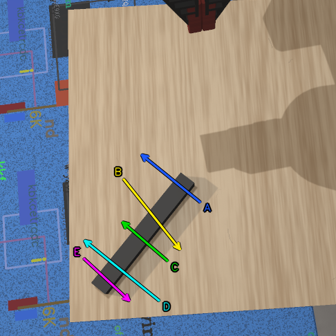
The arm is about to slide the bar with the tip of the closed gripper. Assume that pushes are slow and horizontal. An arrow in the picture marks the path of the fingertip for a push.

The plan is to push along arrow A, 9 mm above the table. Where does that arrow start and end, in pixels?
From (199, 201) to (142, 155)

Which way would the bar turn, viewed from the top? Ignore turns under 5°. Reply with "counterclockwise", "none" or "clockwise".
counterclockwise
